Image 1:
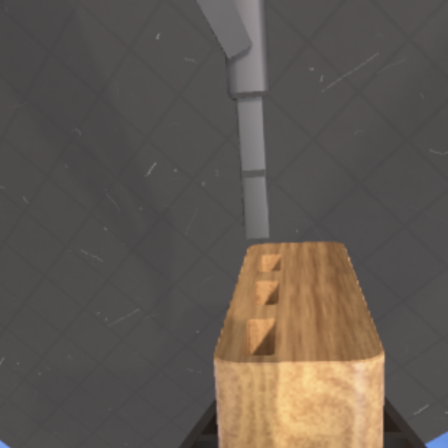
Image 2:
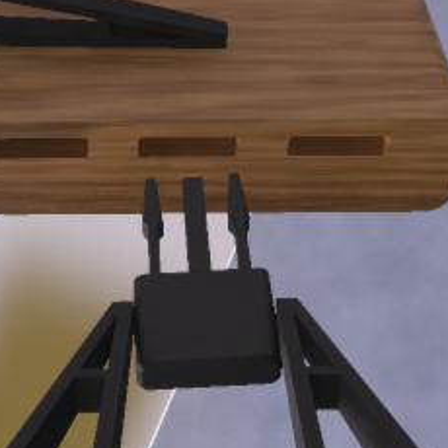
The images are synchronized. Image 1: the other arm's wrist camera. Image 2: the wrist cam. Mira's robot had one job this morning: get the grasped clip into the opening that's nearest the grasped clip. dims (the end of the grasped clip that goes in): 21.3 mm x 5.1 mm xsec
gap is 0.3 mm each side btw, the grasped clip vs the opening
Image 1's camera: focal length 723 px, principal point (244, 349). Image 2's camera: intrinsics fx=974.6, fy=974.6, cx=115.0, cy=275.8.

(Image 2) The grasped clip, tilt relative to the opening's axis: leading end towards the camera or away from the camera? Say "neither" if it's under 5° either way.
neither
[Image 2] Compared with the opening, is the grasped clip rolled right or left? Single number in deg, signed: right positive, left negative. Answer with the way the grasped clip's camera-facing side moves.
-4
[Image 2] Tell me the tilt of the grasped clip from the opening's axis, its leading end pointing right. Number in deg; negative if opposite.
0
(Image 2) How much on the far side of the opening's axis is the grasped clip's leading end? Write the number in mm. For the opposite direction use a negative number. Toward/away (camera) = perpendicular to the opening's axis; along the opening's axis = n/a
-1.7
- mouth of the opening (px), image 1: (266, 292)
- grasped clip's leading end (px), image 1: (256, 230)
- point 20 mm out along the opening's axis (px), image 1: (263, 200)
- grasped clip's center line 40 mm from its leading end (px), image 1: (244, 29)
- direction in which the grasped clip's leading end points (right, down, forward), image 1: [0.06, 0.95, 0.31]
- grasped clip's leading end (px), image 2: (192, 184)
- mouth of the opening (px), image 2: (188, 147)
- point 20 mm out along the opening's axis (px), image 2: (193, 212)
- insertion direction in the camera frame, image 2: [-0.01, -0.75, 0.66]
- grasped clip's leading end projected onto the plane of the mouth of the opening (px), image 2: (188, 141)
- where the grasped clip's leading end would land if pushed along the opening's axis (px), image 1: (258, 292)
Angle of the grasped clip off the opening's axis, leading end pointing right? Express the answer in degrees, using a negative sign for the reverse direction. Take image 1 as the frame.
1
